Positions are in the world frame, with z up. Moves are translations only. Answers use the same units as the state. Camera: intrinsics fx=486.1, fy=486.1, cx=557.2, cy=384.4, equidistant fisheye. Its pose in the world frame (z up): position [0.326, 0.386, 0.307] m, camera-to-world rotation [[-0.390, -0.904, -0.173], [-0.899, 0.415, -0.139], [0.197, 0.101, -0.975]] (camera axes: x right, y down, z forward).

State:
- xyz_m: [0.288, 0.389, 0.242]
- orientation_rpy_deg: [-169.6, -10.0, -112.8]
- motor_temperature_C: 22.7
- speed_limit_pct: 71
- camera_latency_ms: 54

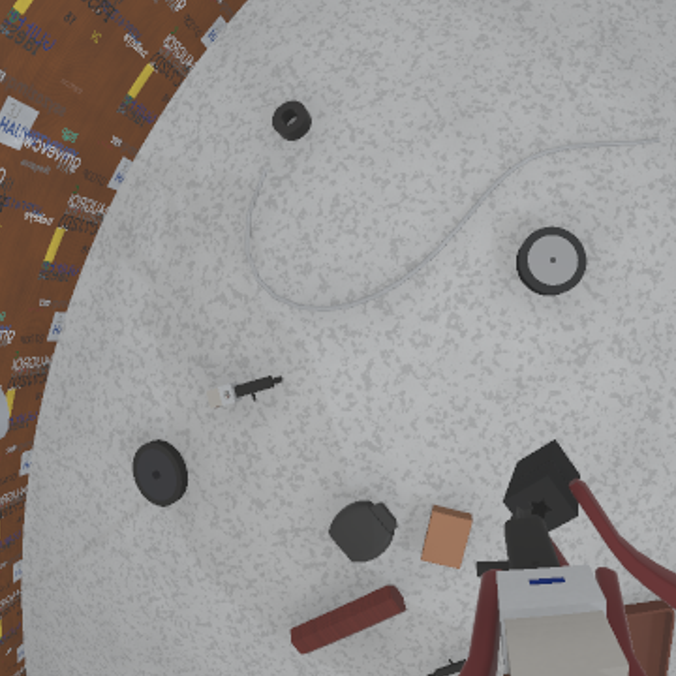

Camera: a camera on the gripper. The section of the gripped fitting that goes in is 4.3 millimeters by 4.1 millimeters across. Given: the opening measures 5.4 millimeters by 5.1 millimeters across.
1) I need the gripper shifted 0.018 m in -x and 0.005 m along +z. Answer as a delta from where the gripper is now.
[-0.018, 0.000, 0.005]
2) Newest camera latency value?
54 ms
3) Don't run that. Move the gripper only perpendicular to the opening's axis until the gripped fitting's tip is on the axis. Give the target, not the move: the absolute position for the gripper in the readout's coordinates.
[0.284, 0.387, 0.242]
